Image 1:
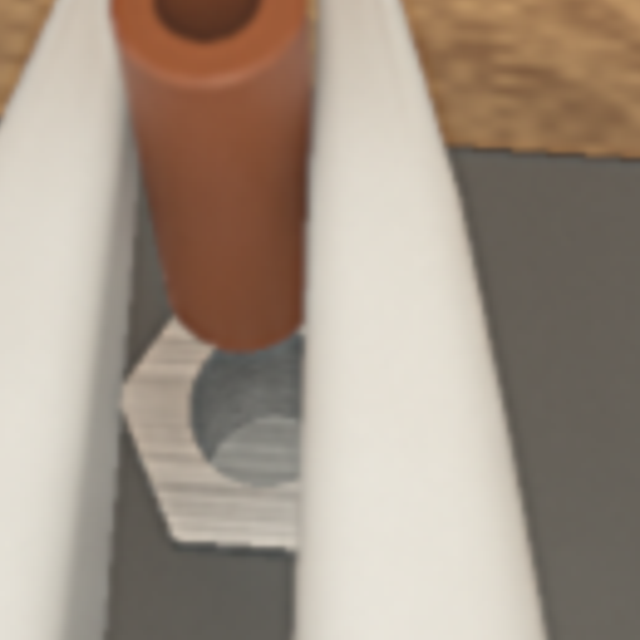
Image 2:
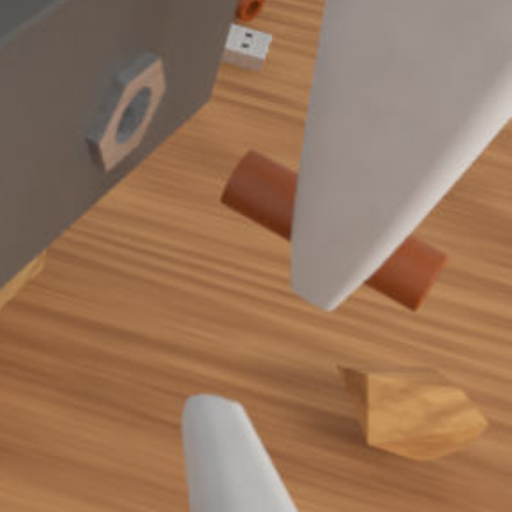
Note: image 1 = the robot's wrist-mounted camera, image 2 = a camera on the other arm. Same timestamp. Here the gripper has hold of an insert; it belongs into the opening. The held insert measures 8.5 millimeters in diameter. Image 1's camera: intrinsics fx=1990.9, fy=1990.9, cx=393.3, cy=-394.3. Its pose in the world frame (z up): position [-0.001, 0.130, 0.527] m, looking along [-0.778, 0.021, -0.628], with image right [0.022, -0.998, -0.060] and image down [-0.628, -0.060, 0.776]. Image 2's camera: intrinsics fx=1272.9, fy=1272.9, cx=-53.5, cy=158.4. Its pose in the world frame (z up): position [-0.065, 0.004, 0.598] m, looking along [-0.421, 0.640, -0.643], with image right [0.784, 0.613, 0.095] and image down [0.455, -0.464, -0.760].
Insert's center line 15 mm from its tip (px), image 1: (227, 141)
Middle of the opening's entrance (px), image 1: (266, 405)
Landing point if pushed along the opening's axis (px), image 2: (134, 122)
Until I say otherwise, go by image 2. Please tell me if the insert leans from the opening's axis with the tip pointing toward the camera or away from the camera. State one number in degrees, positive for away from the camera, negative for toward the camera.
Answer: -3
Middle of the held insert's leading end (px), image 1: (244, 272)
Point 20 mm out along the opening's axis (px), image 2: (260, 181)
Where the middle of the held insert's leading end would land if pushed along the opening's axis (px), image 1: (254, 374)
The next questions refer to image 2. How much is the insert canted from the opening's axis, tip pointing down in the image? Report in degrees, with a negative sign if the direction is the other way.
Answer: -1
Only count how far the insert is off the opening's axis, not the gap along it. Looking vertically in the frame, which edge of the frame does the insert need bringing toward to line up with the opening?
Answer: The top edge
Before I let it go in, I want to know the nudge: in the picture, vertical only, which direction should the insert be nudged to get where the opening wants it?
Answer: Up
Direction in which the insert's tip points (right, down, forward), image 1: [0.00, 0.67, 0.74]
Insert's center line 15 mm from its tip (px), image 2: (337, 231)
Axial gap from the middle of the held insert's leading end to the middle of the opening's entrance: 17 mm
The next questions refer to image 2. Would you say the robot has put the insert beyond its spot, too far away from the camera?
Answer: Yes
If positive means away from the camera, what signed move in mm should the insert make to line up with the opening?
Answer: -2 mm
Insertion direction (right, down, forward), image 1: [-0.02, 0.63, 0.78]
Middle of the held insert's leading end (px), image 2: (237, 176)
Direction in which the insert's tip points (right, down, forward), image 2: [-0.79, -0.48, 0.37]
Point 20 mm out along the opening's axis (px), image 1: (255, 282)
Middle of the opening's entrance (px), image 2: (133, 115)
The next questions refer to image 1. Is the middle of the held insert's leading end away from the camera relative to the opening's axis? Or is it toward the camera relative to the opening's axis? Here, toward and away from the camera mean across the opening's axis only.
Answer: Away
